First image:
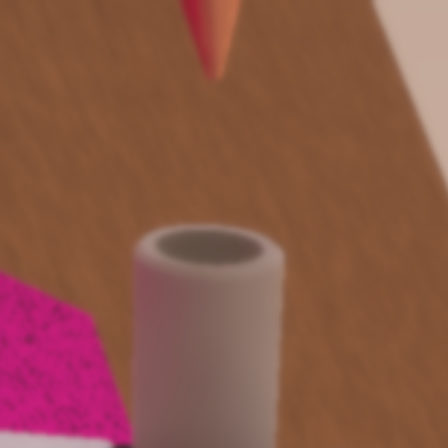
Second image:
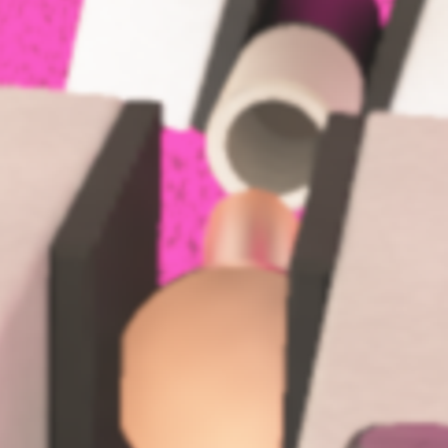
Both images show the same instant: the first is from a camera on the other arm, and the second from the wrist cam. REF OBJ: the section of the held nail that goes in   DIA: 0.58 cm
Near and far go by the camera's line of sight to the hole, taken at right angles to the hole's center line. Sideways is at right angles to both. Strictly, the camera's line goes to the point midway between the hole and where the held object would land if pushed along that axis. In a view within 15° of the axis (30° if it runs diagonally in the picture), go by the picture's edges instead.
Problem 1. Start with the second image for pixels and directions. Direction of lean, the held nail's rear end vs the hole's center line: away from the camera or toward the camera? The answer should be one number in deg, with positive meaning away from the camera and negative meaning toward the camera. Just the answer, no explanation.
-5.9

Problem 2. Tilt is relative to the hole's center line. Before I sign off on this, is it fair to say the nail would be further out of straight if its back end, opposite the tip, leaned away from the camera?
No

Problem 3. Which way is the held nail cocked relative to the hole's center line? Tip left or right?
left

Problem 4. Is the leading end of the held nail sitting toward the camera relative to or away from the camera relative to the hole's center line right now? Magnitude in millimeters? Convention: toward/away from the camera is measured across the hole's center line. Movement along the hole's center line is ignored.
away, 0.3 mm

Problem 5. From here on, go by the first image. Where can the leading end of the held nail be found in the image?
(214, 77)

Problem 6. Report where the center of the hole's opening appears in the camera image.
(209, 246)

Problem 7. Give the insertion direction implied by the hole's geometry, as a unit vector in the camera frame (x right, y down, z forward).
[-0.08, 0.85, 0.52]

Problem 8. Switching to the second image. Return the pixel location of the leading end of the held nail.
(255, 200)

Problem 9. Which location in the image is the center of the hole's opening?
(274, 147)

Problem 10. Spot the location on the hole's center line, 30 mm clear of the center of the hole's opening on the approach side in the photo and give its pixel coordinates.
(214, 303)

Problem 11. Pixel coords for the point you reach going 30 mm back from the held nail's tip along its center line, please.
(243, 338)

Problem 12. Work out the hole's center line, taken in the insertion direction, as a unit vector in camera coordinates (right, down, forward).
[0.05, -0.40, 0.92]

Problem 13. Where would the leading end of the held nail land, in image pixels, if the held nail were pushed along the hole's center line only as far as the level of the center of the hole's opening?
(274, 151)

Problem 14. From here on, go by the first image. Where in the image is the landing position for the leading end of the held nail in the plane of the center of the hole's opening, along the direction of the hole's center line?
(209, 245)
